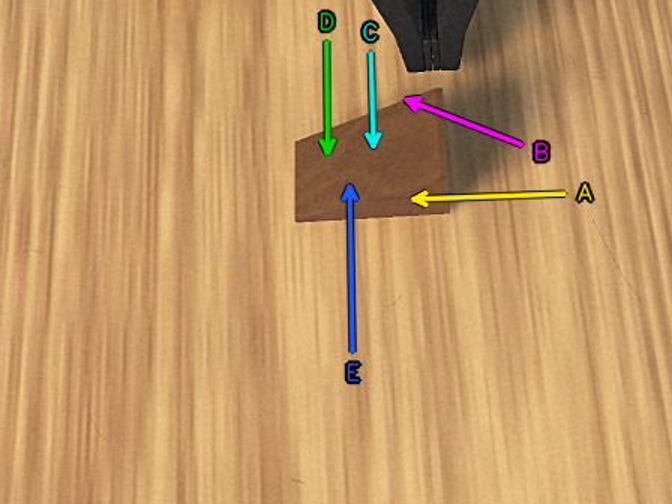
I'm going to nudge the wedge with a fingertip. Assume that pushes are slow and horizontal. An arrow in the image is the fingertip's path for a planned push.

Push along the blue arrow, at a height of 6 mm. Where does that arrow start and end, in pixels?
From (352, 351) to (349, 186)

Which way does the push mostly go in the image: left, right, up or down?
up

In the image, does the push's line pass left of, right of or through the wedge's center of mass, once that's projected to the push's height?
Left of it

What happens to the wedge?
It slides, and turns clockwise by about 35° (seen from above).
